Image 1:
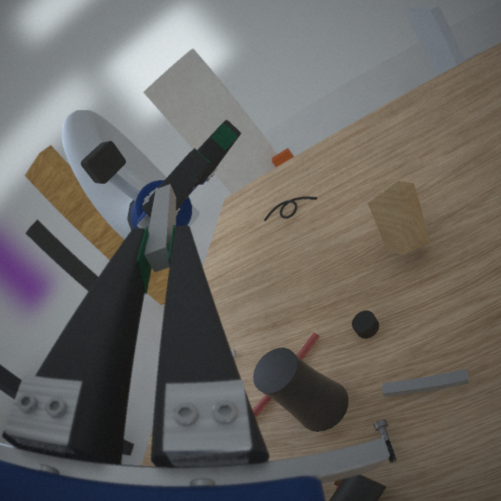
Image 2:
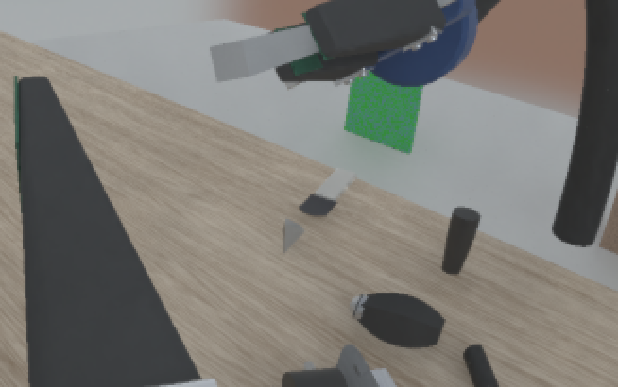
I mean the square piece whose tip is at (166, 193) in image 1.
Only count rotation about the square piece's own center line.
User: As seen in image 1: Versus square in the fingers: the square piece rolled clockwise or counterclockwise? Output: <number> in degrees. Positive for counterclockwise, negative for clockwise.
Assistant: 16.0
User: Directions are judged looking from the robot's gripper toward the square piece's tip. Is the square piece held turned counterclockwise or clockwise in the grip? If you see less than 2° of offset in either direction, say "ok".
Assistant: Counterclockwise
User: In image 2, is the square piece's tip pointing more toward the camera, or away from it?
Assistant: Toward
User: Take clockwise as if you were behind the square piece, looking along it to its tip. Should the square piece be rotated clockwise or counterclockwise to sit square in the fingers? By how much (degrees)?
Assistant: 16.0° clockwise
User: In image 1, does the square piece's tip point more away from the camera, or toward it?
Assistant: Away
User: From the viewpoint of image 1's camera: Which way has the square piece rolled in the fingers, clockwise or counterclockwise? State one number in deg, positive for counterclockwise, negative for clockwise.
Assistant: 16.0
